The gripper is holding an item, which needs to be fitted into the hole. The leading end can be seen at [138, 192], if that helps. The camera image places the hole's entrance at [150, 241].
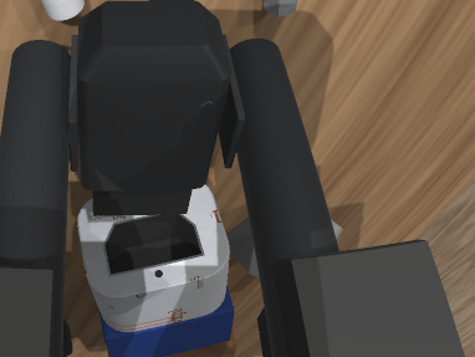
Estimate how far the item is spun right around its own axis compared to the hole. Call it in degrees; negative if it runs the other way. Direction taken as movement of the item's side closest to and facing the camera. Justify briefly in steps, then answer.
Across its leading end, its midline runs from [93, 192] to [184, 191]
Matched to the hole, that would run from [93, 198] to [183, 185]
So it's rolled about 9° left
Answer: -9
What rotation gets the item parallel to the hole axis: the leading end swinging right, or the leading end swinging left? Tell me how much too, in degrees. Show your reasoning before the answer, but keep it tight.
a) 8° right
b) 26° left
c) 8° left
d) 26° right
Leading end at [138, 192]
50 mm back along its center line: [152, 50]
If it were straight, that would be at [115, 55]
The difference has a component of 36.5 px right
At about 5.18 px/mm, that's 36.5 / 5.18 = 7.0 mm
Its back end leans asin(7.0 / 50) = 8° that way, so its leading end points left
Answer: a
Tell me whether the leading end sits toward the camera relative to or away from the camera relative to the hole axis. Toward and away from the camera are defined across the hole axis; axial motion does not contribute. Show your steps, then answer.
Leading end at [138, 192], hole at [150, 241]
Gap along the axis ≈ 12.6 mm
Pushed straight in, it lands at [142, 216]
Its miss has a component of 25.4 px away from the camera
Scale that way ≈ 3.21 px/mm
Offset = 25.4 / 3.21 = 7.9 mm
Answer: away
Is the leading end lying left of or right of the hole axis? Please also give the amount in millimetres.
1.0 mm left
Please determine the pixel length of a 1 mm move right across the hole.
3.8
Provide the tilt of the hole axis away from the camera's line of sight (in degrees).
27
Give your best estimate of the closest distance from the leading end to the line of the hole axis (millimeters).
8.0
